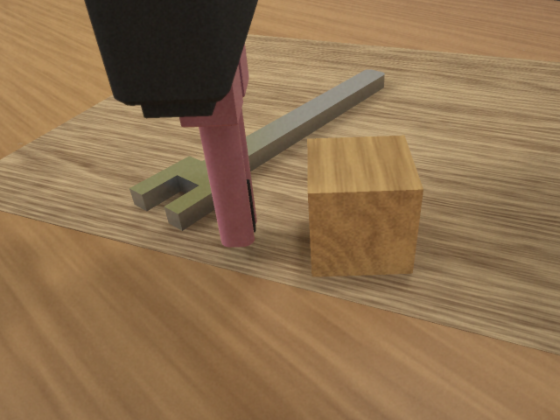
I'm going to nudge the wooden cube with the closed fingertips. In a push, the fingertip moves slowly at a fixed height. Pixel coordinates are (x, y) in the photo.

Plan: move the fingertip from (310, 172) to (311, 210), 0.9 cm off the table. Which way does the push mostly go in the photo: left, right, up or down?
down

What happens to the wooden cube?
It slides, and turns counterclockwise by about 20° (seen from above).
